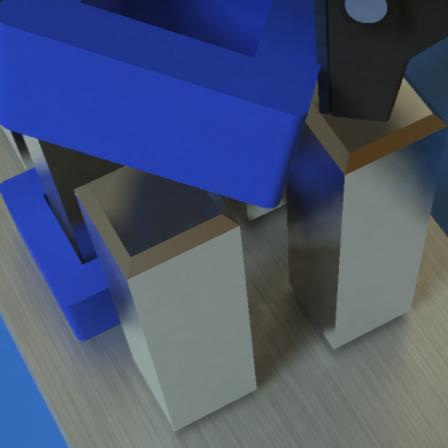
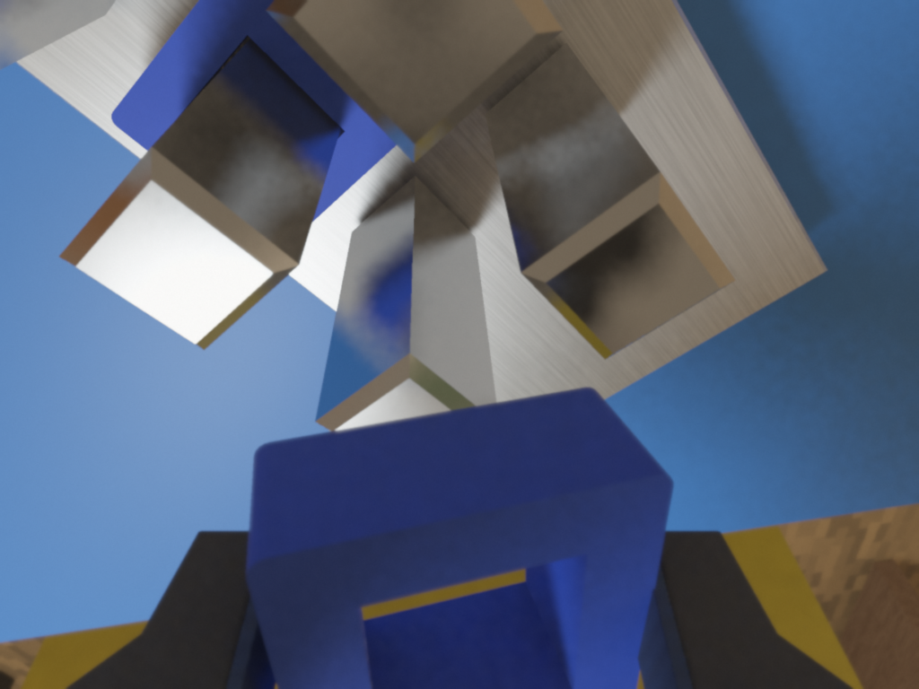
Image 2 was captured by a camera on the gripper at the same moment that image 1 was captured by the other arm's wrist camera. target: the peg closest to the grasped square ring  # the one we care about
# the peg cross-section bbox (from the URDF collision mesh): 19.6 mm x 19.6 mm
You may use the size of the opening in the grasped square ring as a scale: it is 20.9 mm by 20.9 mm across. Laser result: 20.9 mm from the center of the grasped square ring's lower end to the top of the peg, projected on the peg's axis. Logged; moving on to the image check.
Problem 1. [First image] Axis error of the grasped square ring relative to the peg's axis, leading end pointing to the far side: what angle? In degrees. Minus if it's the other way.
-5.4

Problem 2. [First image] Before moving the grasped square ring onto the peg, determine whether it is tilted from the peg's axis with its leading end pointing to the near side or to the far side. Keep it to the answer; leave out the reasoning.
Near side

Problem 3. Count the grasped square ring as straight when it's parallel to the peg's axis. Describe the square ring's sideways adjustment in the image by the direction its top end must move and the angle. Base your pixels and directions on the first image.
Left, 15.6°

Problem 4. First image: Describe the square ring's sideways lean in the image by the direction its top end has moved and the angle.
Right, 15.6°

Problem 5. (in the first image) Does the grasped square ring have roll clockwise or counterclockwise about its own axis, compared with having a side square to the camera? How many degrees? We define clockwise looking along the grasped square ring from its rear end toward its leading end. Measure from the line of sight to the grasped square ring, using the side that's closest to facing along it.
Clockwise, 8.4°

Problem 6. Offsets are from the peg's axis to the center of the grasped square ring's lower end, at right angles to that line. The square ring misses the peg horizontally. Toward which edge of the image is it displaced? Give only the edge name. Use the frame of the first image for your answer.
right

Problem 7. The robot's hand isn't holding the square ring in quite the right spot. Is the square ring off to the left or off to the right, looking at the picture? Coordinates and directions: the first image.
It's off to the right.

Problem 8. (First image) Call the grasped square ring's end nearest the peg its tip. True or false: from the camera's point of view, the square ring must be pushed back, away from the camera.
False

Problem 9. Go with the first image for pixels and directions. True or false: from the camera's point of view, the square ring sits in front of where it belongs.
False
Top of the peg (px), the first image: (153, 199)
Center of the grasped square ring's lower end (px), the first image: (173, 82)
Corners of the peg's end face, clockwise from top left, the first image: (87, 185), (175, 144), (221, 214), (130, 257)
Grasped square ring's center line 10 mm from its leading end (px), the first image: (183, 17)
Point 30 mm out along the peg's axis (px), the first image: (118, 49)
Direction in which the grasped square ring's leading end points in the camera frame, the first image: [-0.22, 0.51, 0.83]
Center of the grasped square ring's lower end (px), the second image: (443, 540)
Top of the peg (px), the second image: (408, 433)
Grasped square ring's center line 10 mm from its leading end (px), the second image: (465, 611)
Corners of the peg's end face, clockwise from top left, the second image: (332, 432), (409, 378), (482, 434), (407, 479)
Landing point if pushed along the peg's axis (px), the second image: (439, 411)
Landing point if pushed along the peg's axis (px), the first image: (190, 181)
